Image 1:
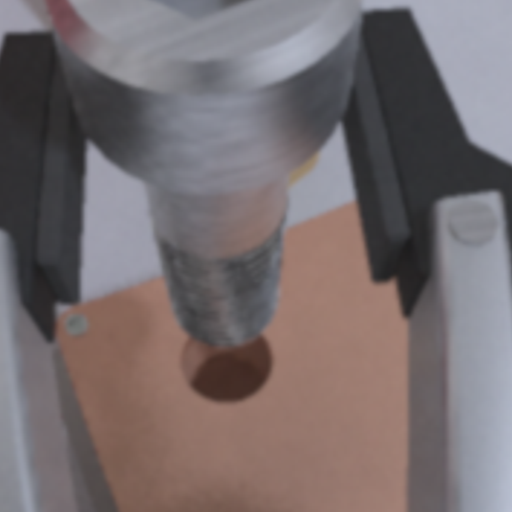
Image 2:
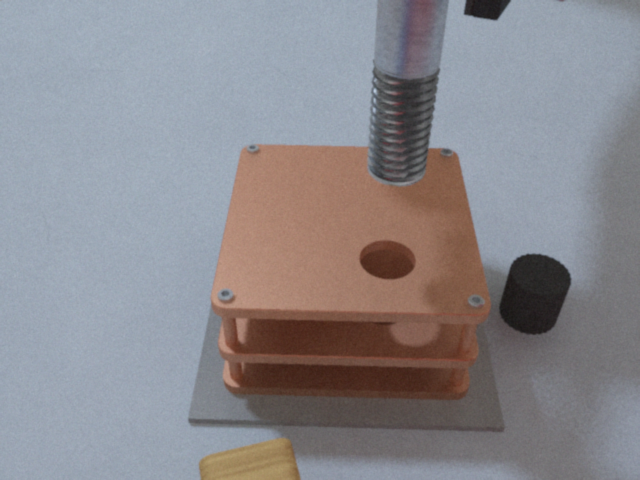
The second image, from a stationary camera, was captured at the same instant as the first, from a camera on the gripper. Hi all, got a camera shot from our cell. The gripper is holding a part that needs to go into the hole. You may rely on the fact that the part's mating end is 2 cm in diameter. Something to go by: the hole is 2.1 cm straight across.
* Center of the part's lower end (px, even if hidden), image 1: (224, 299)
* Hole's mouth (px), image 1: (226, 360)
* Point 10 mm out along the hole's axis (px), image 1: (225, 346)
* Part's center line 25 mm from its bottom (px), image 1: (220, 239)
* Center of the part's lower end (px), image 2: (396, 170)
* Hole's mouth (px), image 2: (387, 259)
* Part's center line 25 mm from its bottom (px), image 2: (402, 103)
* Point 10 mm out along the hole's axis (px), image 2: (389, 239)
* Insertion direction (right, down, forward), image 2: [-0.01, 0.74, 0.68]
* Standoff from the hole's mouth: 40 mm
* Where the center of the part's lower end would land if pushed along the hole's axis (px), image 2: (386, 256)
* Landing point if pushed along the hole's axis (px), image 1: (229, 365)
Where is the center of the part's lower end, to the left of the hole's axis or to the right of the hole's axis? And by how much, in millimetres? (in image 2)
0 mm
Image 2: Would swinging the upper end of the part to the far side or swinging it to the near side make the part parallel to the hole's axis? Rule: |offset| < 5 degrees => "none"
none
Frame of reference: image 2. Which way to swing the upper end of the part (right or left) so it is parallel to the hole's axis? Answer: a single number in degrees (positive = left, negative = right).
0
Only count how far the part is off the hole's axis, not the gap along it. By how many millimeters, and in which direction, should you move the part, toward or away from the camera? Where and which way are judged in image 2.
1 mm toward the camera
